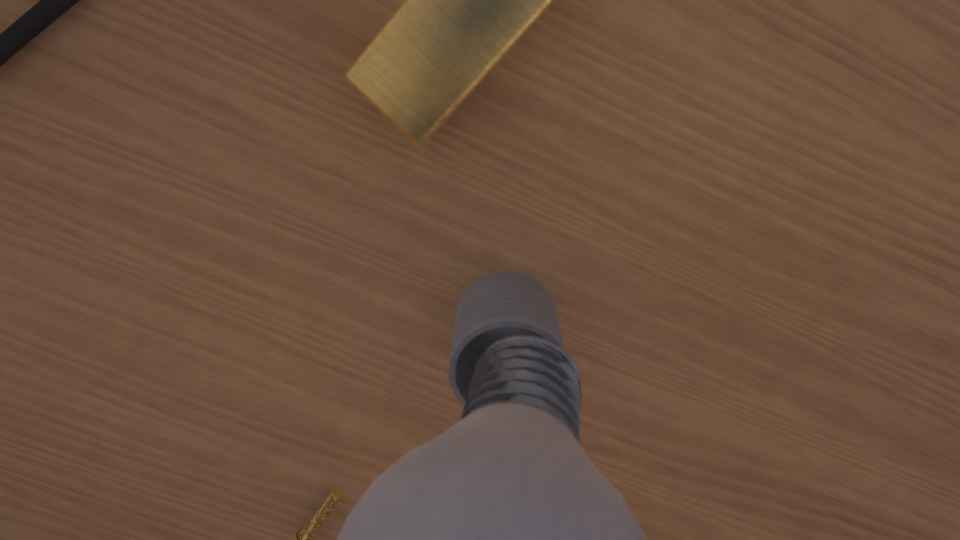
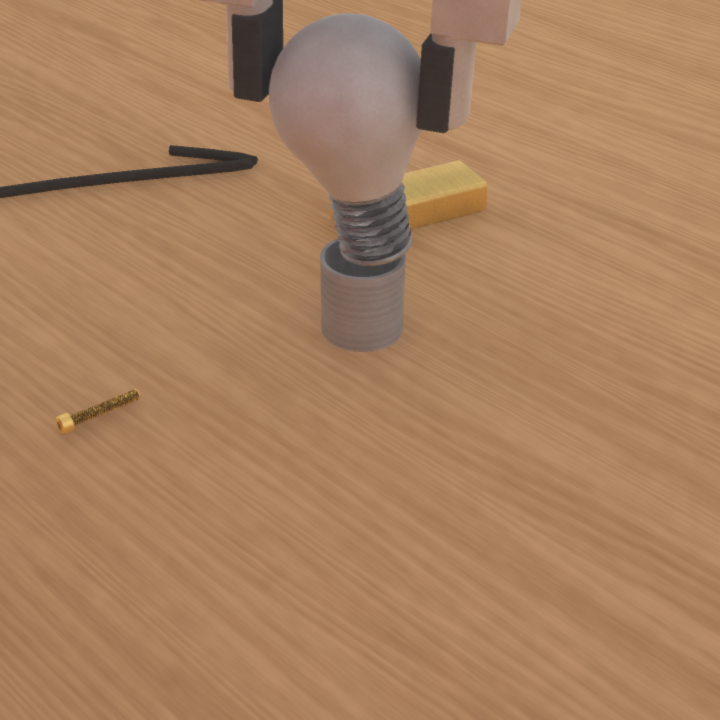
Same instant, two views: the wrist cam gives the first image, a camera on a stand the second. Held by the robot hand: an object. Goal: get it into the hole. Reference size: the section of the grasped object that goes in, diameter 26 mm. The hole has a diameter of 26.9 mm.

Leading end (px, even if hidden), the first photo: (528, 376)
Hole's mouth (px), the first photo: (508, 374)
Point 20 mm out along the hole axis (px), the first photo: (511, 426)
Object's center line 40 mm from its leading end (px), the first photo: (506, 511)
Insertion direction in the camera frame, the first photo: [0.02, -0.39, 0.92]
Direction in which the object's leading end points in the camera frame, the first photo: [0.17, -0.44, 0.88]
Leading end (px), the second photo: (376, 247)
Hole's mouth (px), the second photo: (362, 256)
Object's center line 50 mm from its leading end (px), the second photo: (352, 116)
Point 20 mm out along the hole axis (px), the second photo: (363, 205)
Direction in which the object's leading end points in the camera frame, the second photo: [0.16, 0.79, 0.59]
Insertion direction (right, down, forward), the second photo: [-0.01, 0.80, 0.60]
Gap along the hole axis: 3.5 mm
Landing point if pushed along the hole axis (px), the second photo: (376, 256)
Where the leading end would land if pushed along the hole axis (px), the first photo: (527, 368)
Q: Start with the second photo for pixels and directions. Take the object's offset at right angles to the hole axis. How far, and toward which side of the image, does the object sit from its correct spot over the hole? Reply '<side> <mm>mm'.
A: right 4.8mm
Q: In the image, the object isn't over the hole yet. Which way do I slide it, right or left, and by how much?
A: Left, 4.8 mm
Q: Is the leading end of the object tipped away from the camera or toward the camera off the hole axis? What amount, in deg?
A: 0°
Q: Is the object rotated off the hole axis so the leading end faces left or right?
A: Right
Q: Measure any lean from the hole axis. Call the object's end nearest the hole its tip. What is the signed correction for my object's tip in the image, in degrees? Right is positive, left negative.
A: -10°
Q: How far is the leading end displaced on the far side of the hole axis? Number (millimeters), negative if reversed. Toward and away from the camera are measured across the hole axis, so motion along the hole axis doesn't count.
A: +0.2
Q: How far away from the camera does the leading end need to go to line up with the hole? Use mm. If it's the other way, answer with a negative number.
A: -0.2
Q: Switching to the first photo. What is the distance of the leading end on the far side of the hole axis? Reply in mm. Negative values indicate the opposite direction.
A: -1.3
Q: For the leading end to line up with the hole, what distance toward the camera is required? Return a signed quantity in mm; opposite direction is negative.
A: -1.3
